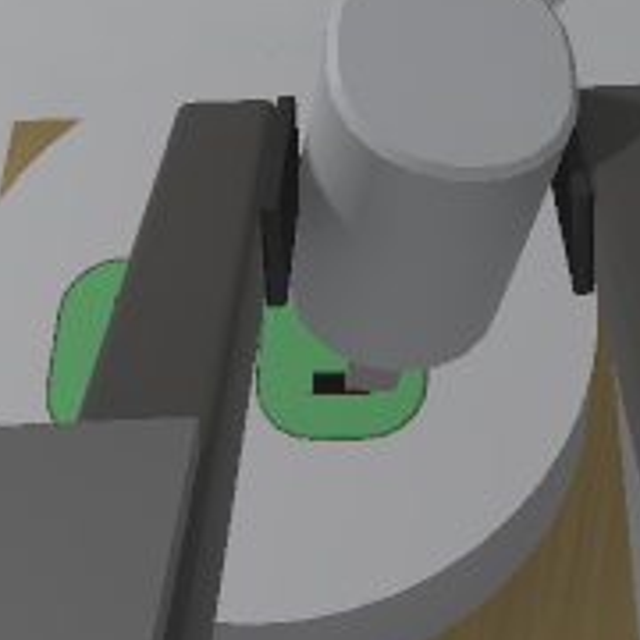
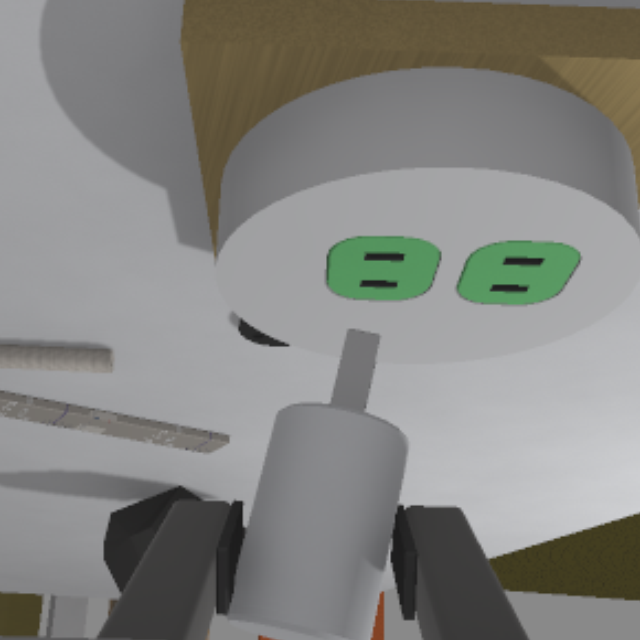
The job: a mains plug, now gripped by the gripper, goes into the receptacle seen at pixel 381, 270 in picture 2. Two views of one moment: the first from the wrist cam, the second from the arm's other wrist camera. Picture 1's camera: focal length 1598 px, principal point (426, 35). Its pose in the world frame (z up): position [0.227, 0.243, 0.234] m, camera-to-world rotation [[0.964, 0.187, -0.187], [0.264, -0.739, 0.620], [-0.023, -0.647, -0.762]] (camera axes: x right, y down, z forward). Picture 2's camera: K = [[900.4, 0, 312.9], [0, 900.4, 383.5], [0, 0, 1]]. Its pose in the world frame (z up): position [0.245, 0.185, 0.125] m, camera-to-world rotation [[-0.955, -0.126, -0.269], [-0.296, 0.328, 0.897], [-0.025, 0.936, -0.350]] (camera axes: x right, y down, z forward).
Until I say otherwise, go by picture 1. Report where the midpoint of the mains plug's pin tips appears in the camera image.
(368, 340)

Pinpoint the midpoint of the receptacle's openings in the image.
(343, 342)

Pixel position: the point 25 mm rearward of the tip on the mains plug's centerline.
(401, 231)

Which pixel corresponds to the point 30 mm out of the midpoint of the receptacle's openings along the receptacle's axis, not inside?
(328, 225)

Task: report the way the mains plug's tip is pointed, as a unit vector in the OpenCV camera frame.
[-0.18, 0.64, 0.75]

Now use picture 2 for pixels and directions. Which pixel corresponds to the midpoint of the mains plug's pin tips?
(362, 345)

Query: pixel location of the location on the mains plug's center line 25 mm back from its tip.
(334, 466)

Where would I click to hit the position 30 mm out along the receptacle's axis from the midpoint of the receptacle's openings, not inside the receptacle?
(381, 401)

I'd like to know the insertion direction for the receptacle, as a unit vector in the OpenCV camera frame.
[0.02, -0.94, 0.35]

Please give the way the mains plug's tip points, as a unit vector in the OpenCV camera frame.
[0.22, -0.91, 0.34]

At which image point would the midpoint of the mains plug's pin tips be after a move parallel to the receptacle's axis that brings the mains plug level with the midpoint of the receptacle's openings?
(363, 240)

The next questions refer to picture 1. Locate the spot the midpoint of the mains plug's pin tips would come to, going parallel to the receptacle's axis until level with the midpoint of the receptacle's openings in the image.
(377, 426)

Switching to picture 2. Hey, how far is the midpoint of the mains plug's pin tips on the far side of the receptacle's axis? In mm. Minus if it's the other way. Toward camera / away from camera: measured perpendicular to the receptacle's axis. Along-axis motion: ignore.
-13.3

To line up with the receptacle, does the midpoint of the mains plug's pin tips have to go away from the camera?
yes

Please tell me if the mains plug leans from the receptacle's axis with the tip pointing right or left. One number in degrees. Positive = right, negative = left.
11.6

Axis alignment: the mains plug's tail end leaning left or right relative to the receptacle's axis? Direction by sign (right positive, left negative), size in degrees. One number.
-11.6

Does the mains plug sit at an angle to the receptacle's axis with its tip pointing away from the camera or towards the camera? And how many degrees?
0.8° away
